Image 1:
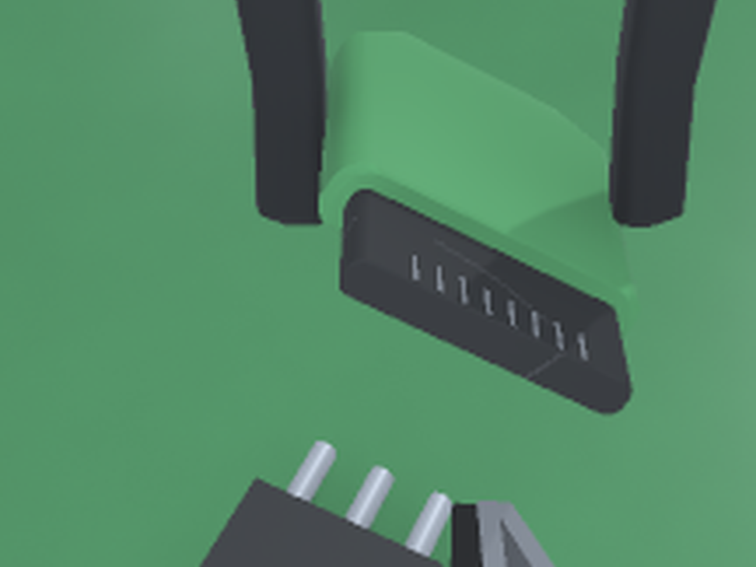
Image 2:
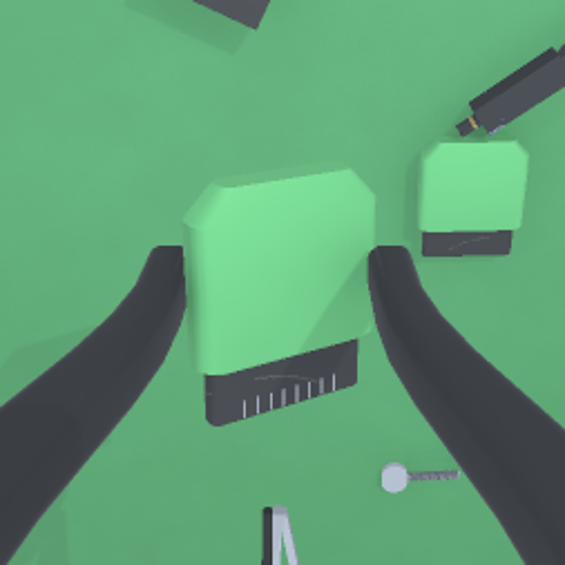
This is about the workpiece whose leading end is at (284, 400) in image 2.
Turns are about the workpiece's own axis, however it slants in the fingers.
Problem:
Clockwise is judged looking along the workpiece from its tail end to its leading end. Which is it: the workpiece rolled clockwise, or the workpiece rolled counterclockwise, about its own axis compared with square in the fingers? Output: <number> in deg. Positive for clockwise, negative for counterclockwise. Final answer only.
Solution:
-30
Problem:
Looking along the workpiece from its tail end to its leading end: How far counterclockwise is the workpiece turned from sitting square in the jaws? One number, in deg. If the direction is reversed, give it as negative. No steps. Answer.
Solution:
30
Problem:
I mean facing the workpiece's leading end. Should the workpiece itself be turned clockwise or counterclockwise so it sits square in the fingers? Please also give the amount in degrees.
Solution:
counterclockwise, 30°
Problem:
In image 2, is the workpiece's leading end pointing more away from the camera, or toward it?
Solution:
away
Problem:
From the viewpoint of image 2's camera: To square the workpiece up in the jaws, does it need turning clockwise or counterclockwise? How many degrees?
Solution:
clockwise, 30°
